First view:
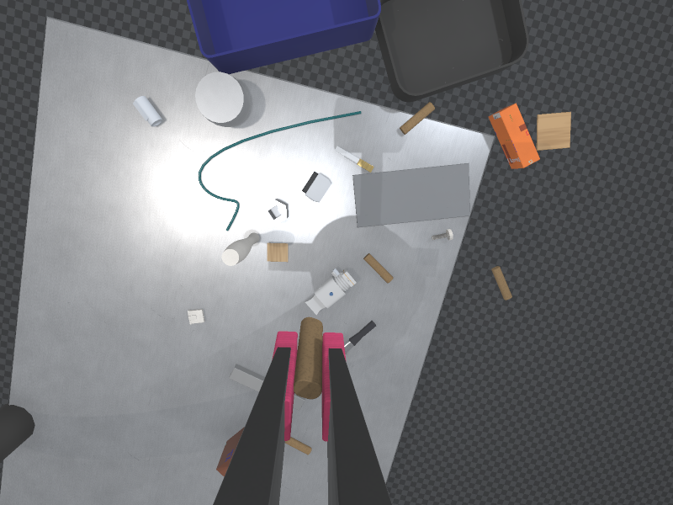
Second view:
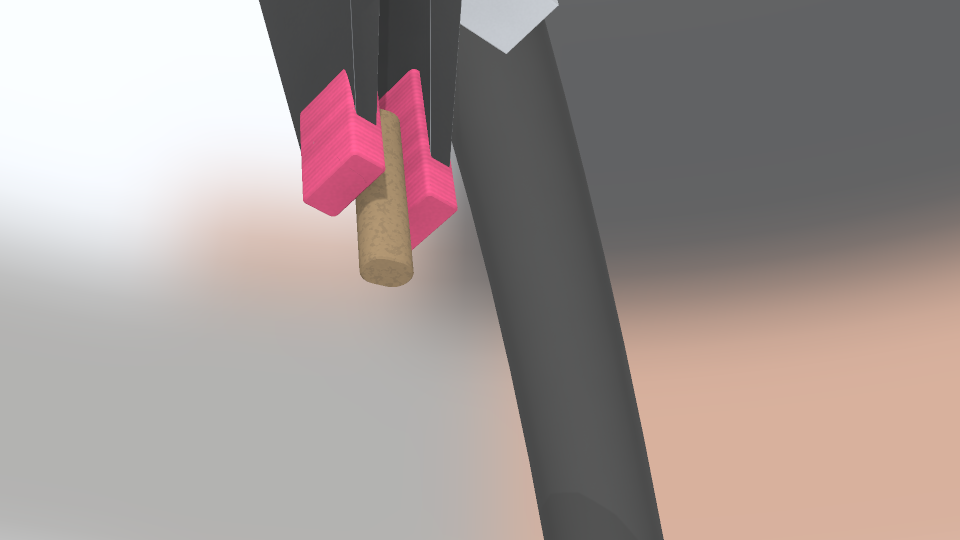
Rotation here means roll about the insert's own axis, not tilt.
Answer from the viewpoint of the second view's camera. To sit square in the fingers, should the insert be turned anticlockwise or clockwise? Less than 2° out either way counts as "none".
clockwise
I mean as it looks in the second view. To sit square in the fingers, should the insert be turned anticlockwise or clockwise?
clockwise
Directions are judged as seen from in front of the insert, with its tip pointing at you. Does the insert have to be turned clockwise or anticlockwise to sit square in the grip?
clockwise
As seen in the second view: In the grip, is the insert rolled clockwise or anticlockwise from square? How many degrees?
18° anticlockwise
